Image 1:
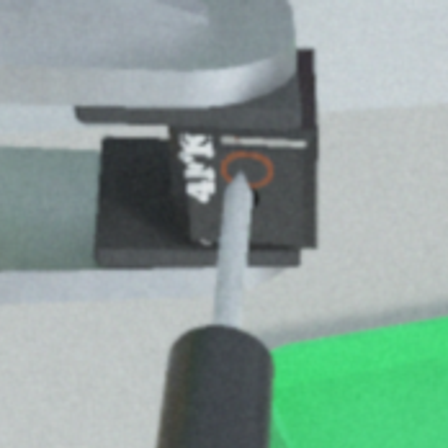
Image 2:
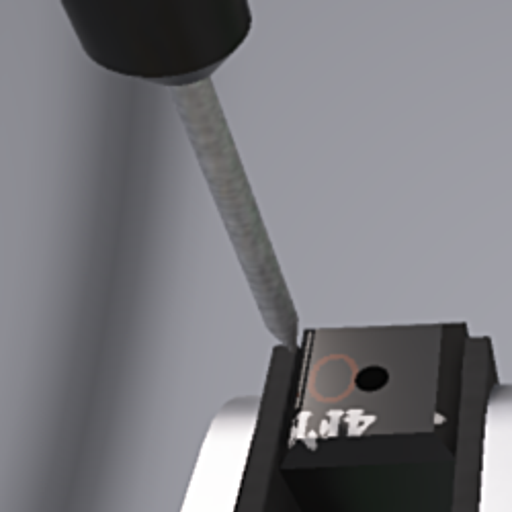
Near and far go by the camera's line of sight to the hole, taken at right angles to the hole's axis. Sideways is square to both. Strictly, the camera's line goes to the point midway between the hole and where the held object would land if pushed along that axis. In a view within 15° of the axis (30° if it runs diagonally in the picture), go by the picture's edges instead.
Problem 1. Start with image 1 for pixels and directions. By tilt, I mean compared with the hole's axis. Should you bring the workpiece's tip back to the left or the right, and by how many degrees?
The left, 2°
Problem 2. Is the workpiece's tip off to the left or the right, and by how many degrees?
The right, 2°
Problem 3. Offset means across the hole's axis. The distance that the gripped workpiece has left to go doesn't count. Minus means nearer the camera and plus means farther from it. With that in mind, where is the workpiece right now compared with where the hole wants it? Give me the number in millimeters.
-4.7 mm
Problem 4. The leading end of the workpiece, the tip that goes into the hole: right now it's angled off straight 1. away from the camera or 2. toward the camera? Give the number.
2
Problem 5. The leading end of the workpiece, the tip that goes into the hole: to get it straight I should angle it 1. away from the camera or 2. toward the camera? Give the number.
1
